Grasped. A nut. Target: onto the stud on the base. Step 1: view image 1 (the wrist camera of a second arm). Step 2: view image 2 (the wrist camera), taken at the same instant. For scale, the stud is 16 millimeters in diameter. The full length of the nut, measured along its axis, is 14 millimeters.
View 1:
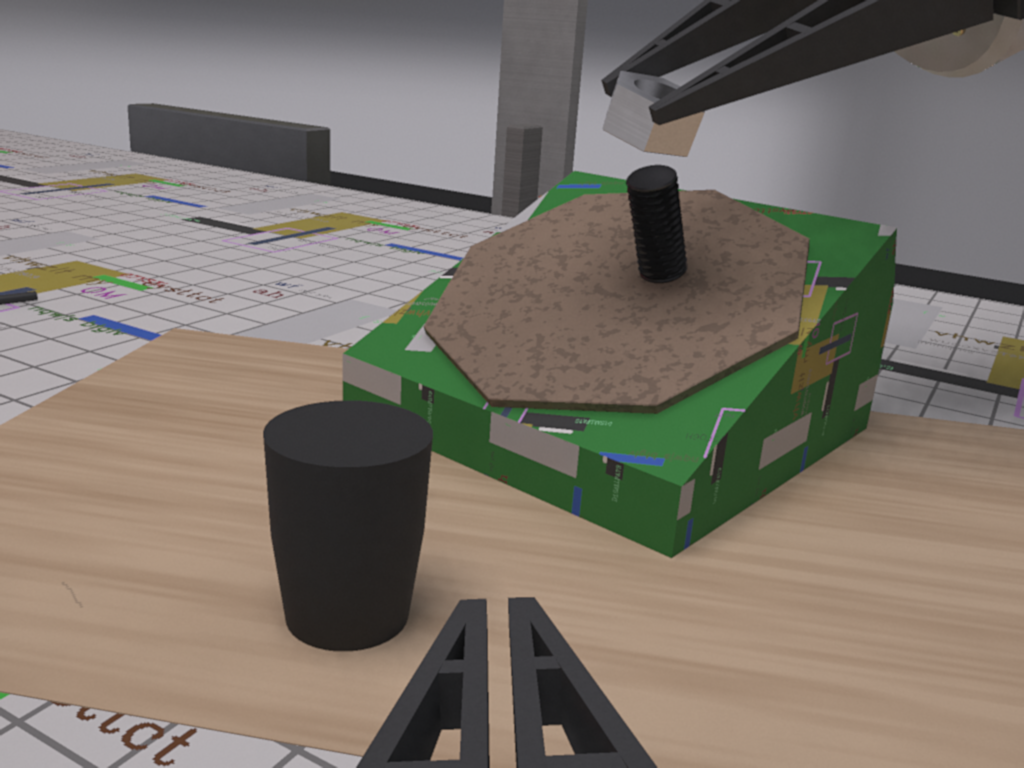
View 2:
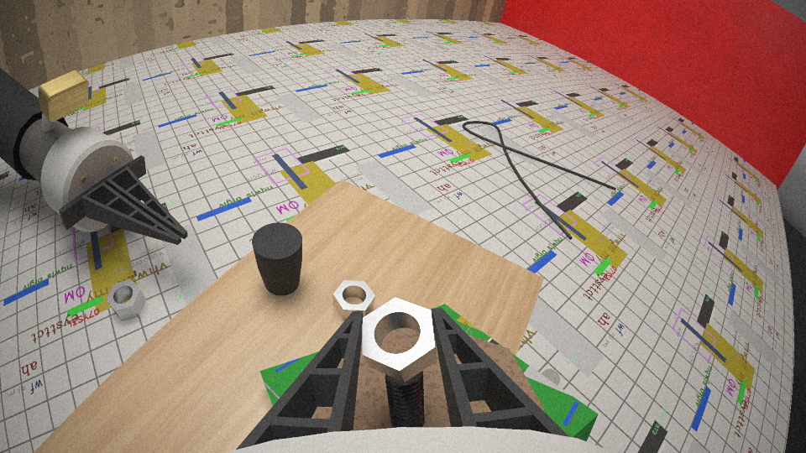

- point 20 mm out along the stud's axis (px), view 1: (643, 113)
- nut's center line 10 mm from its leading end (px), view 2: (398, 336)
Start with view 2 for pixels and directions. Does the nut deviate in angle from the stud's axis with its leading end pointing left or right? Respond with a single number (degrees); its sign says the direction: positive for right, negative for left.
6.5
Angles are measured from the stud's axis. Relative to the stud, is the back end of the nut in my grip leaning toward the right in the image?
No
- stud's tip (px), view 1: (651, 176)
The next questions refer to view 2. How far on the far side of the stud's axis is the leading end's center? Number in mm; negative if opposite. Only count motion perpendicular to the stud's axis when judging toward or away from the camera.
0.0
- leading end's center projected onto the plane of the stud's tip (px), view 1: (650, 175)
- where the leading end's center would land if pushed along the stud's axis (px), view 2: (404, 370)
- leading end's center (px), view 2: (402, 347)
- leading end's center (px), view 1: (645, 135)
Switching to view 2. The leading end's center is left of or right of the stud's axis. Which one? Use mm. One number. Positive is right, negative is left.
0.2
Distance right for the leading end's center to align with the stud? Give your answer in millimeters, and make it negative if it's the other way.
-0.2
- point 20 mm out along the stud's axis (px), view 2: (400, 333)
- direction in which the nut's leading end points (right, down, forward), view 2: [0.14, 0.66, 0.74]
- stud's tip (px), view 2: (403, 371)
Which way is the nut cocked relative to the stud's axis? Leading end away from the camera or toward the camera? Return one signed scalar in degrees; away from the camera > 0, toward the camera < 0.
26.5
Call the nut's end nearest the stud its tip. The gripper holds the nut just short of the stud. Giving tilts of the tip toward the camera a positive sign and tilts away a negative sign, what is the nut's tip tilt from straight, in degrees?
-26.5°
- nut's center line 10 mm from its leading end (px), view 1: (657, 103)
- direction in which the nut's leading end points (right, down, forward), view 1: [-0.26, 0.79, 0.55]
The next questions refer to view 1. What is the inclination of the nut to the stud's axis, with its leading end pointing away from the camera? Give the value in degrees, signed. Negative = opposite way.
-5.7
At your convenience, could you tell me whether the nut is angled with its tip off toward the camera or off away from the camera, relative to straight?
Toward
